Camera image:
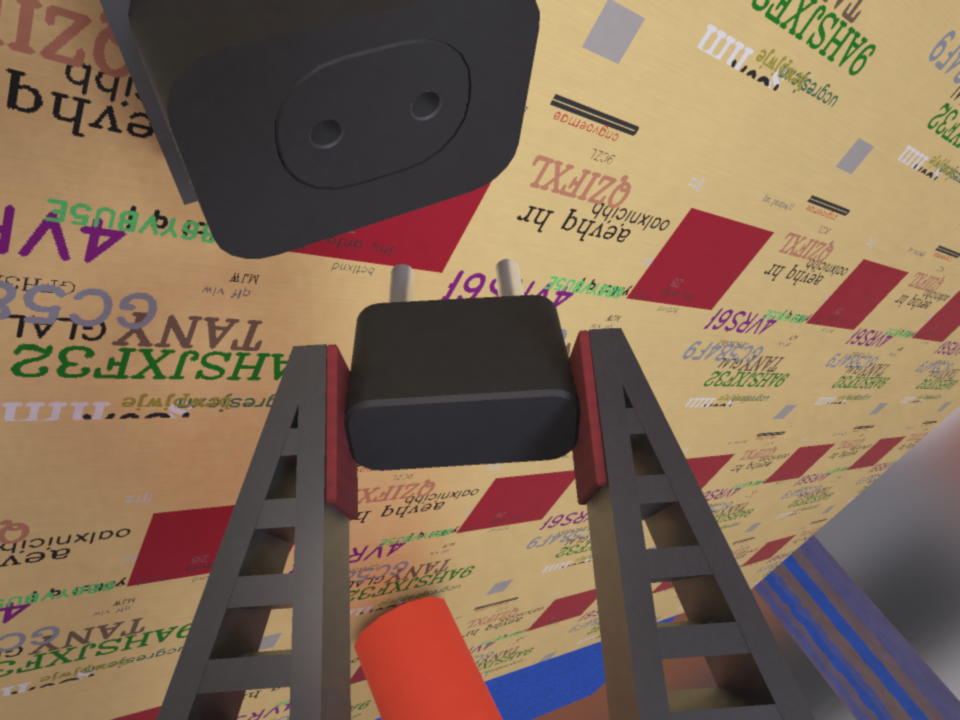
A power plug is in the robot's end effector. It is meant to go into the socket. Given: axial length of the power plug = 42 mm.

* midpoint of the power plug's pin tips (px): (454, 270)
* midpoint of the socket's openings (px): (377, 119)
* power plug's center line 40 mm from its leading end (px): (463, 423)
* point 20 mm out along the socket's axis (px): (425, 200)
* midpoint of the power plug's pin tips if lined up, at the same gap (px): (440, 226)
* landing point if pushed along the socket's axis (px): (397, 171)
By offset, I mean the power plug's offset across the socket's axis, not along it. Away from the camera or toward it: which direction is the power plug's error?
Away from the camera.
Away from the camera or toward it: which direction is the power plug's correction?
Toward the camera.
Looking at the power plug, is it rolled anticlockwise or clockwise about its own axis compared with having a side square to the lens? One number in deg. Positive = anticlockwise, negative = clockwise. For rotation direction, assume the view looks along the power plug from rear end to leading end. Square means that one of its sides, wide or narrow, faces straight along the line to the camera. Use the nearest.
0
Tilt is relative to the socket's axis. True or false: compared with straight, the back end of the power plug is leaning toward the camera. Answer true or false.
true
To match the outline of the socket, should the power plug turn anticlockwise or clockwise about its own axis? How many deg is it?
0 deg
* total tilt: 33 deg
